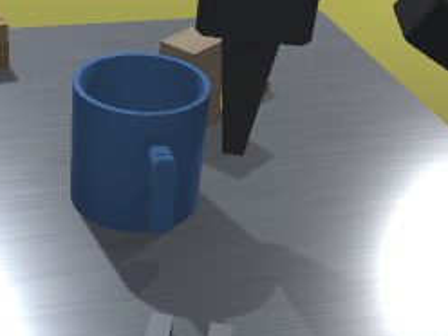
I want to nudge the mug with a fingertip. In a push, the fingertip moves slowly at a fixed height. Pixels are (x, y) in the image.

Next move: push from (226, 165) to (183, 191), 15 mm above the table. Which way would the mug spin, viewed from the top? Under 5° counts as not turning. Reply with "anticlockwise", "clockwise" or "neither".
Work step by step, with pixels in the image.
In the image, it goes mostly left.
The center of mass is at (139, 155). Projected to the push's height, it's at (137, 179).
The push's line passes below the center of mass.
Pushing left, below the center of mass, turns it clockwise.
Answer: clockwise
